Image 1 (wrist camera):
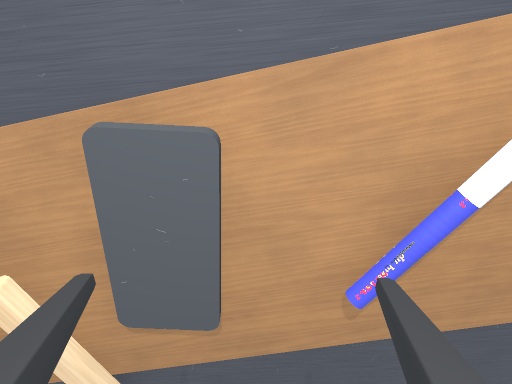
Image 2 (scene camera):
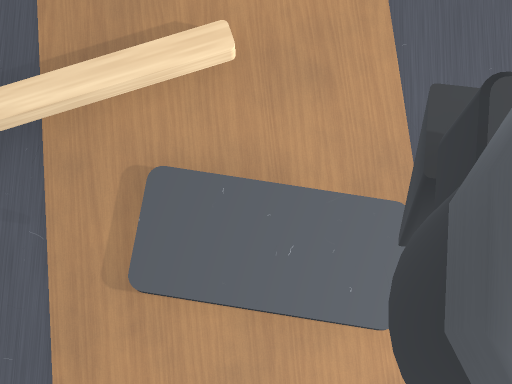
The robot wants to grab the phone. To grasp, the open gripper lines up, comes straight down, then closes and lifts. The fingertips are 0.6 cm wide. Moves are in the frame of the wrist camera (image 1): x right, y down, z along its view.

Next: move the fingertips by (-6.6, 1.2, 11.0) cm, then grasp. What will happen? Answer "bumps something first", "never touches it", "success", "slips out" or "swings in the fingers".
never touches it
